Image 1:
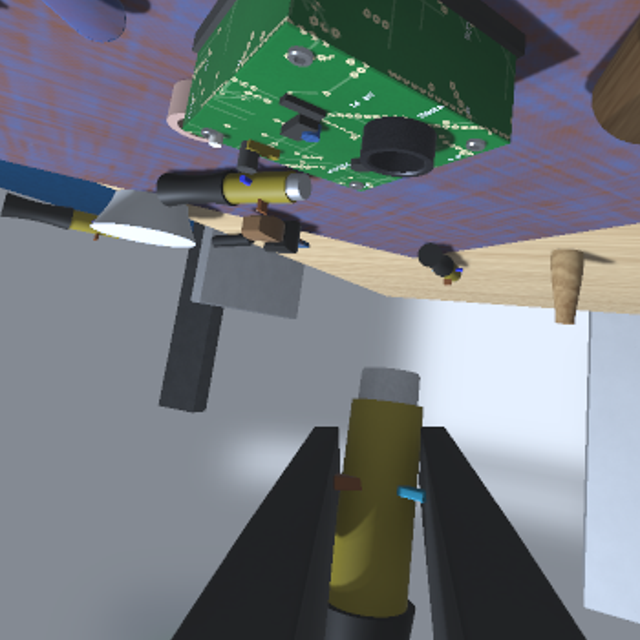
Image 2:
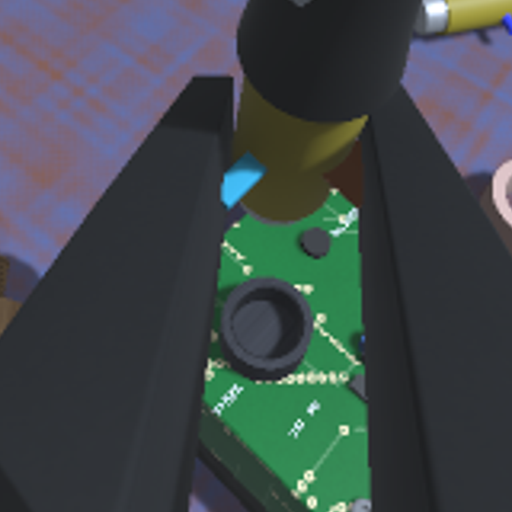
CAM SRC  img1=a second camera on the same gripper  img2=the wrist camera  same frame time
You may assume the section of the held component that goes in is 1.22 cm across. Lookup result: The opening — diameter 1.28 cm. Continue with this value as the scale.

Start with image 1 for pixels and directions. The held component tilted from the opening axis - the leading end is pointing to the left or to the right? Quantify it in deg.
0 degrees
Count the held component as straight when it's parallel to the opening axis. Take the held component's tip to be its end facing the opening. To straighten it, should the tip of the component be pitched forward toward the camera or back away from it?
The tip should be pitched forward toward the camera.
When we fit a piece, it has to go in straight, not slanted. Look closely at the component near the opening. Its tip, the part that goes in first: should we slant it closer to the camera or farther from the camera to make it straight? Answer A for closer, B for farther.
A
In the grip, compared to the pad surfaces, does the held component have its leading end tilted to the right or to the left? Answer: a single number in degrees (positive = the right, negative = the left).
7
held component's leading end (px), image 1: (391, 371)
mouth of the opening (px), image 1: (396, 164)
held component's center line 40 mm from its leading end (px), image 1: (366, 599)
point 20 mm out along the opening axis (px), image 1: (386, 250)
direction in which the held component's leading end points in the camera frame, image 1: [0.12, -0.93, 0.35]
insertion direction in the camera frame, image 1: [0.11, -0.97, 0.19]
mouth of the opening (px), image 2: (267, 321)
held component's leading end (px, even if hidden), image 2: (276, 185)
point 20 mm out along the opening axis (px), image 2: (280, 272)
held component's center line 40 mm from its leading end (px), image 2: (321, 45)
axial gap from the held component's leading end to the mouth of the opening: 45.3 mm
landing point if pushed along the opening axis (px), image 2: (247, 312)
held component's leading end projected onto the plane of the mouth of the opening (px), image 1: (412, 167)
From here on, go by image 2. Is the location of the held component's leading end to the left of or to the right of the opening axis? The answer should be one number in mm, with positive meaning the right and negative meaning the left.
-3.9
